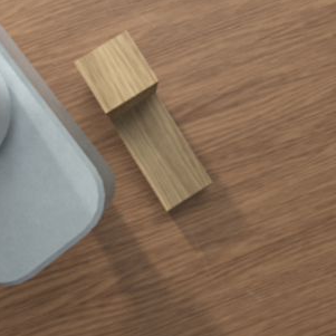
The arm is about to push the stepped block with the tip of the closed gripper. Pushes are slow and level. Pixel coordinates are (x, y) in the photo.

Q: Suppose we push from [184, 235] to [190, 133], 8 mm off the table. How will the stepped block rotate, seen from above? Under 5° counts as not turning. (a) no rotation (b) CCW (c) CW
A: b
